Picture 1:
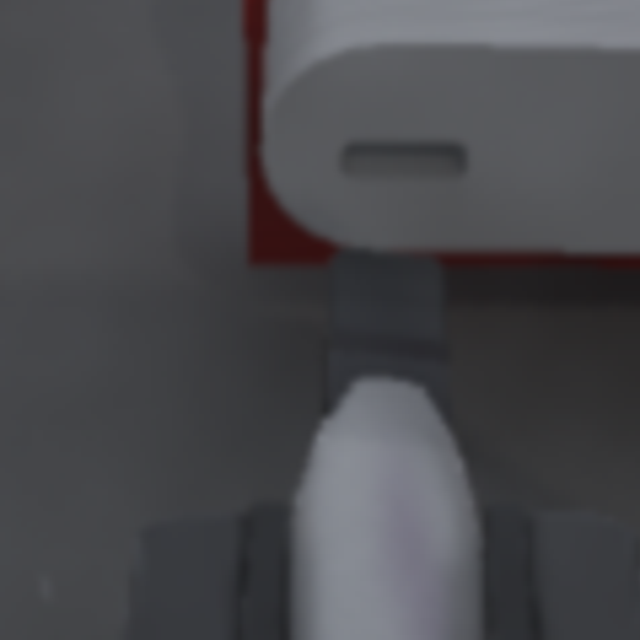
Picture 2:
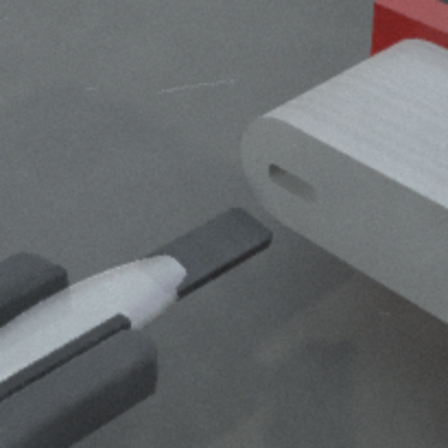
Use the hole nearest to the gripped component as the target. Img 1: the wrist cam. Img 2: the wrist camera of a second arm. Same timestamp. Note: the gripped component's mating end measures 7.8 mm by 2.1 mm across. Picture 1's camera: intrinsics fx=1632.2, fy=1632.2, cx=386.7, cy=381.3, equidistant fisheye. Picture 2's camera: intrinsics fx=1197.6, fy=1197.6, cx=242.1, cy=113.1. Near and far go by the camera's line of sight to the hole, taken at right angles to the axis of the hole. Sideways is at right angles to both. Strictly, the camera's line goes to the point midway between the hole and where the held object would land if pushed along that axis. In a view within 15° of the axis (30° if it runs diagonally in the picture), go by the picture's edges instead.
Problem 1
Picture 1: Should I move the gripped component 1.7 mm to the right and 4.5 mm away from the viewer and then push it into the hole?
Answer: Not yet. That move goes the wrong way. Twist the gripped component 7° anticlockwise, as seen from its tail end. Move the gripped component 1.7 mm to the right and 4.5 mm toward the viewer. Then guide it straight in.
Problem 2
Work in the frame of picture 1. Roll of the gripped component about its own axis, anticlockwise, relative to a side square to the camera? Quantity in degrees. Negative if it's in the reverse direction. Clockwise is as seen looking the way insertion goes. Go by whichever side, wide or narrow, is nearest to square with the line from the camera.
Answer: -9
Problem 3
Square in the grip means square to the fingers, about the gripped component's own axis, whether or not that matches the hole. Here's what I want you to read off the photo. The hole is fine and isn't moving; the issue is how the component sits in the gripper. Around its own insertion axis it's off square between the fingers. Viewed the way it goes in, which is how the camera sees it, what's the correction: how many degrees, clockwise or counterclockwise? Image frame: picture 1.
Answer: 9 degrees counterclockwise
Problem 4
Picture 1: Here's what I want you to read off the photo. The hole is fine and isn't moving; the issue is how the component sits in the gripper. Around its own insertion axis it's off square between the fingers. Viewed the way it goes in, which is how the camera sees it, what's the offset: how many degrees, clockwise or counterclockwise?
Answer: 9 degrees clockwise
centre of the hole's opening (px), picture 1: [404, 161]
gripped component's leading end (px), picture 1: [387, 261]
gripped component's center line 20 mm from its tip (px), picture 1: [387, 458]
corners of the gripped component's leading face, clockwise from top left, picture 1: [342, 245], [435, 257], [431, 276], [338, 265]
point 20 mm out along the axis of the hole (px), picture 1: [419, 339]
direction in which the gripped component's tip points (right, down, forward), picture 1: [0.00, -0.65, 0.76]
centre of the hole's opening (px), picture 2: [292, 184]
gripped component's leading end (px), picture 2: [256, 224]
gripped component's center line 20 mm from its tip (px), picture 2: [143, 288]
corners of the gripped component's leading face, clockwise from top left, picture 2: [240, 206], [273, 232], [271, 241], [239, 215]
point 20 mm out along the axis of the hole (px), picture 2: [185, 247]
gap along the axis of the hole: 5.7 mm
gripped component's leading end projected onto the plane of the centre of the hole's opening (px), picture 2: [284, 206]
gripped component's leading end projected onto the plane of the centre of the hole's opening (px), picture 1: [384, 214]
